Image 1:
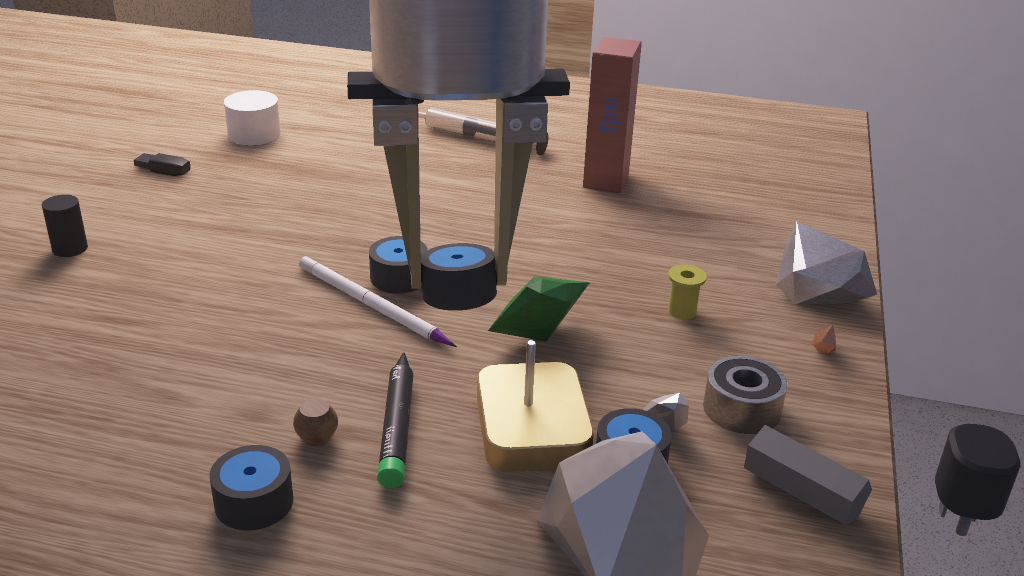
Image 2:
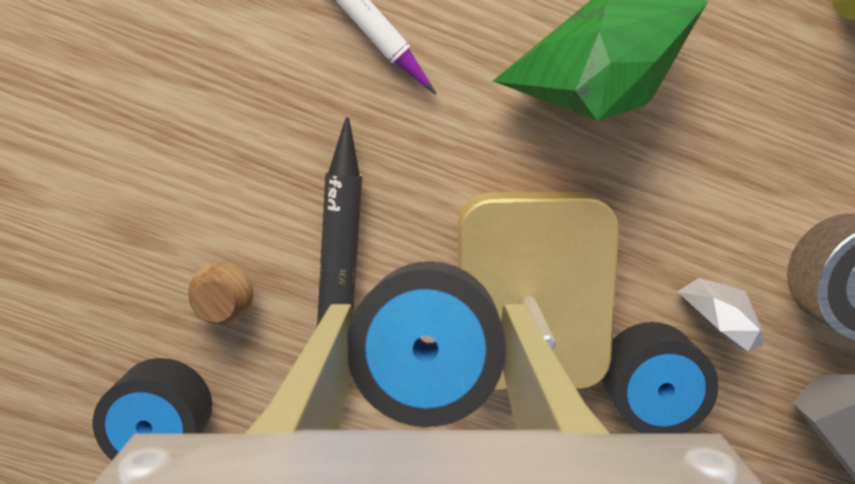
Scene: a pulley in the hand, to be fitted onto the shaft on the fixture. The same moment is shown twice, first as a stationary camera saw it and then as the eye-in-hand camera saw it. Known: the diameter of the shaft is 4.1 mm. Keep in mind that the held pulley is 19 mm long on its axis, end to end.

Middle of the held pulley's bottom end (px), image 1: x=459, y=295
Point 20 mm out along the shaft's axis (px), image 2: x=562, y=376
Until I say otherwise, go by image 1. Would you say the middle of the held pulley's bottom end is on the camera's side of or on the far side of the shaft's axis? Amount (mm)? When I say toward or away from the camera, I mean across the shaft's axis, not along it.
Far side, 7 mm
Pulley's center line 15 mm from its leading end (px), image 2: x=426, y=345
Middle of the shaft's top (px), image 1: x=531, y=342
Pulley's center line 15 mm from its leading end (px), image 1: x=457, y=264
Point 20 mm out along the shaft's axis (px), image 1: x=533, y=305
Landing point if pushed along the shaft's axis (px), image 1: x=459, y=331
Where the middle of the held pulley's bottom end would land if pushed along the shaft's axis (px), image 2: x=429, y=304
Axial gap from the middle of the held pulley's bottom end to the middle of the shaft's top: 19 mm
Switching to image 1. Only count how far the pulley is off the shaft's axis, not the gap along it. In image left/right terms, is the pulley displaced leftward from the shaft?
Yes
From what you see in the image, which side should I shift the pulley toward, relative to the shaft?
The right
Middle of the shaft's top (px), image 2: x=548, y=344
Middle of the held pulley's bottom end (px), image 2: x=429, y=331
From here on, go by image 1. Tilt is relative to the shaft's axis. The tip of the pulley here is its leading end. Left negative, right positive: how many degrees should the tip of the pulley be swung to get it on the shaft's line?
-4°
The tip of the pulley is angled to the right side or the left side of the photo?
It is angled to the right side.
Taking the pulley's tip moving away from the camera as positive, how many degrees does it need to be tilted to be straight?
9°
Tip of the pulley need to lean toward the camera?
No
